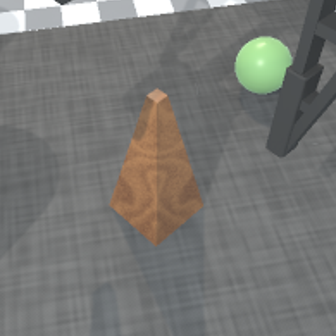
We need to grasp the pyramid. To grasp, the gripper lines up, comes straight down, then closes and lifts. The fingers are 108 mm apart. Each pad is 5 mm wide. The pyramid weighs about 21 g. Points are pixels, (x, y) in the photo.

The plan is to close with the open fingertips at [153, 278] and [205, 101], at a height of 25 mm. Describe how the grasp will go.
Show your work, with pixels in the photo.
Way in: clear.
The fingers overlap it by 25 mm from their tips.
They meet a corner or a slope.
That's too steep for friction to hold.
Answer: It slips out as the fingers close.
